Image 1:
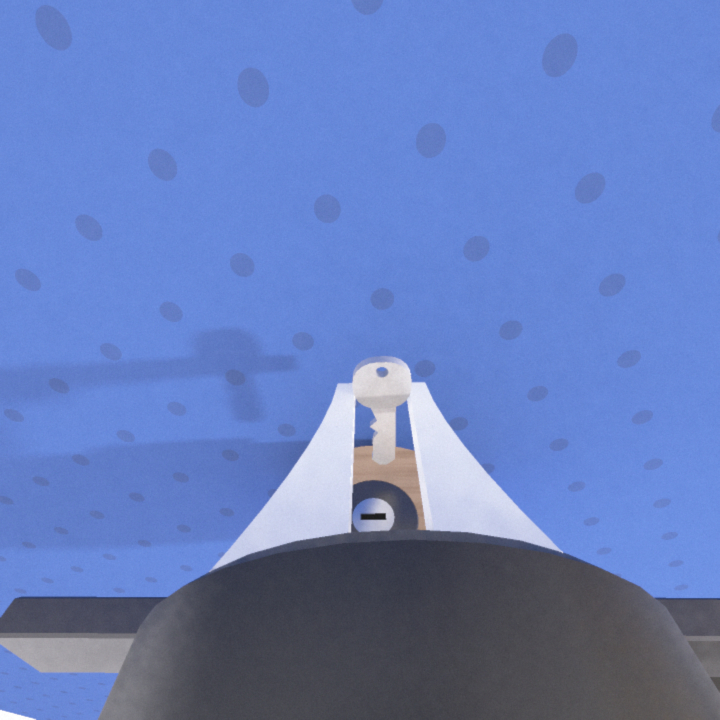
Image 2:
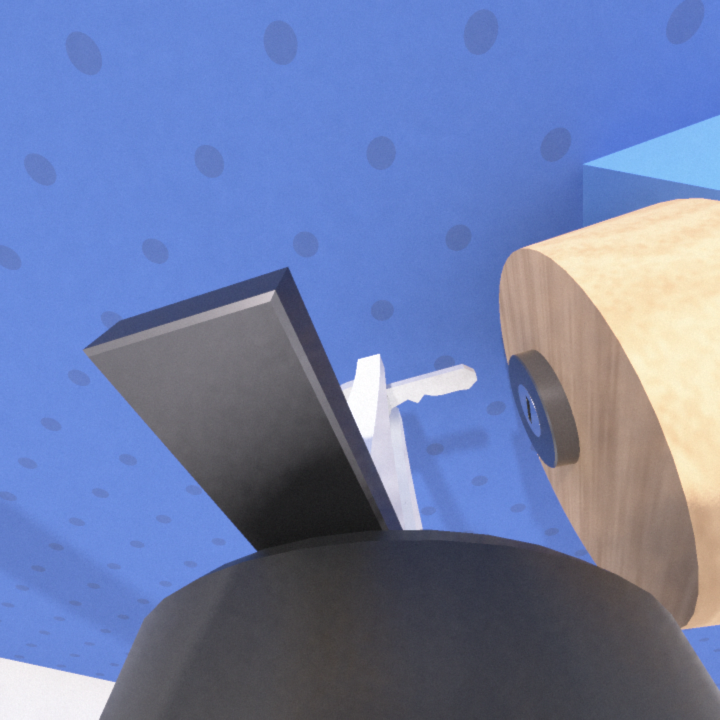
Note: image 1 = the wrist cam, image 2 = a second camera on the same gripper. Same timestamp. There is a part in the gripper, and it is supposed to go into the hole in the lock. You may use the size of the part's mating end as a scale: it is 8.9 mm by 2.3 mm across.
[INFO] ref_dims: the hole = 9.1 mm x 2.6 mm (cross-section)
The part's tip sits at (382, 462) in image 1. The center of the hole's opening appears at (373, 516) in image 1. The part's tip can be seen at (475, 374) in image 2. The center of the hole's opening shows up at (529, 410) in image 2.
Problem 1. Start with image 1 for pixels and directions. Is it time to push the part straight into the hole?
No. Move the part 4.4 mm left and 15.9 mm to the near side. Then push it straight in.
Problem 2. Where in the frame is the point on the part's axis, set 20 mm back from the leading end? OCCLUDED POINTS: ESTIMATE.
(382, 423)
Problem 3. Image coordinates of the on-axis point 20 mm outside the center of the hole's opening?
(371, 480)
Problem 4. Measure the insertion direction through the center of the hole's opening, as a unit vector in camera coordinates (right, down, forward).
[0.06, 0.83, 0.56]
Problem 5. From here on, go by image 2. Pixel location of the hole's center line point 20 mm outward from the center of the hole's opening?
(457, 427)
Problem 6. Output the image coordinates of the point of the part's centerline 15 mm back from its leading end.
(428, 387)
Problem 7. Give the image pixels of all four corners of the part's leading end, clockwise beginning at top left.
(473, 369), (475, 373), (477, 379), (474, 375)
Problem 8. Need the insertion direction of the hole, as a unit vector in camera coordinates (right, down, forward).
[0.94, -0.28, -0.18]
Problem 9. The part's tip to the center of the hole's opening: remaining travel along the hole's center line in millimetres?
9.8 mm
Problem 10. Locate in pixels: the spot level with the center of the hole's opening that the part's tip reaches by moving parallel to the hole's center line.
(507, 365)
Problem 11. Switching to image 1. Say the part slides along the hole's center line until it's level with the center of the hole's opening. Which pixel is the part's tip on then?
(383, 478)
